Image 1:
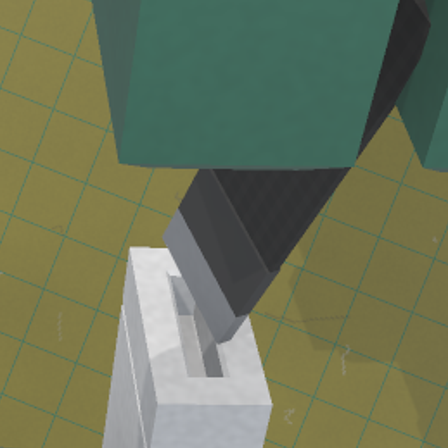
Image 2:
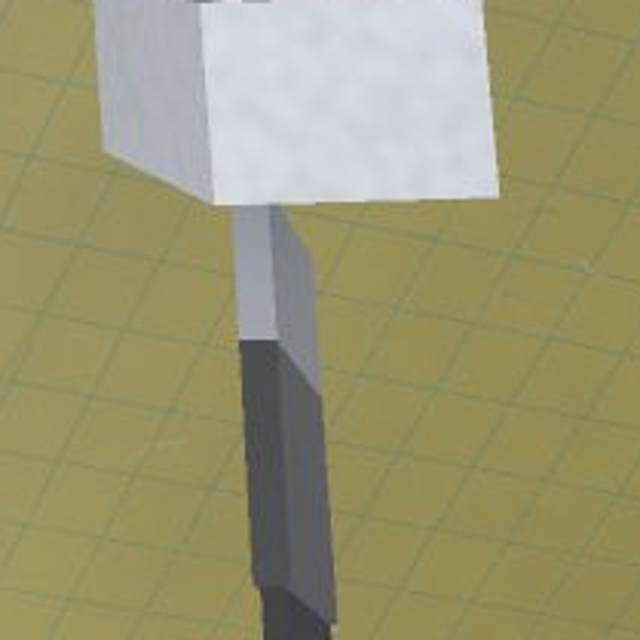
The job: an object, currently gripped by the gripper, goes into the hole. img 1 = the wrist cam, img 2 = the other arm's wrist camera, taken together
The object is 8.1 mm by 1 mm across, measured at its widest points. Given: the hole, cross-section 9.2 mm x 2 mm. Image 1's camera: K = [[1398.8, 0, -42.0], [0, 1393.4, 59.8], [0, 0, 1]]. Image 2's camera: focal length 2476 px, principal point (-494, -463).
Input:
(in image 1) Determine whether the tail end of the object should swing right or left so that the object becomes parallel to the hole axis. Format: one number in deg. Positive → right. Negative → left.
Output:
-11
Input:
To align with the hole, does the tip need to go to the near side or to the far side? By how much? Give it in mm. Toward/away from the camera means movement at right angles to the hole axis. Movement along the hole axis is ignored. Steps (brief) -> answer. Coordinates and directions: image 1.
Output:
Image 1: tip at (195, 287), hole at (196, 321)
Image 2: tip at (273, 224), hole at (281, 171)
Let g be the gap along the axis, d the offset away from image 1's camera, and s the offset to the right in image 1
s ≈ -0.4 mm
In image 1 it looks 2.1 mm out along the axis: 0.72 g + 0.69 d = 2.1
In image 2 it looks 1.4 mm out along the axis: 0.99 g - 0.09 d + 0.05 s = 1.4
Solving: g = 1.6 mm, d = 1.4 mm
=> 1.4 mm to the near side
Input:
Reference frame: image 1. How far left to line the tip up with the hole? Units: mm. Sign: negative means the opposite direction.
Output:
-0.4
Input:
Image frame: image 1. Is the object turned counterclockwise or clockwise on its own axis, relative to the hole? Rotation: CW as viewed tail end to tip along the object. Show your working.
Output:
Across its tip, its midline runs from (168, 235) to (223, 342)
Matched to the hole, that would run from (190, 233) to (201, 345)
So it's rolled about 22° counterclockwise
=> Counterclockwise
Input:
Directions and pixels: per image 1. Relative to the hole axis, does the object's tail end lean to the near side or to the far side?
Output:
Near side
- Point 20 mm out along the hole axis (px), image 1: (241, 69)
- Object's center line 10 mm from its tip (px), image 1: (241, 213)
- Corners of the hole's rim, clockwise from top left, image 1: (170, 272), (200, 273), (224, 374), (192, 373)
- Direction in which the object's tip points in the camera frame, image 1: [-0.14, 0.58, 0.80]
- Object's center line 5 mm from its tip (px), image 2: (284, 408)
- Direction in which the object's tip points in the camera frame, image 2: [0.08, -0.88, 0.47]
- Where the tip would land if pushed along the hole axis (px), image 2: (268, 166)
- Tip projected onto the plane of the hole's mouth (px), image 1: (192, 305)
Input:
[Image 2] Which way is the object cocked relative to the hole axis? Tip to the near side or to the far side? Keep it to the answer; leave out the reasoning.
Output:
Far side
